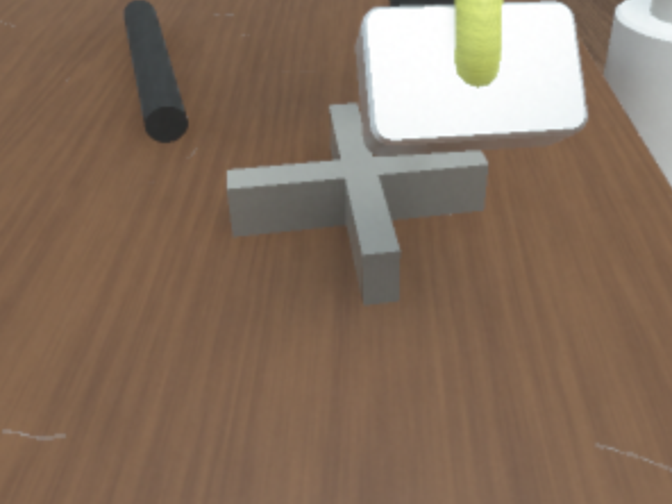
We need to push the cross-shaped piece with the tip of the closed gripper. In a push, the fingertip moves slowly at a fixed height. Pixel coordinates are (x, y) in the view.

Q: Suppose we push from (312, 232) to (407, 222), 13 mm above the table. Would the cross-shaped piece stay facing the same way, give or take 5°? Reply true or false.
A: false
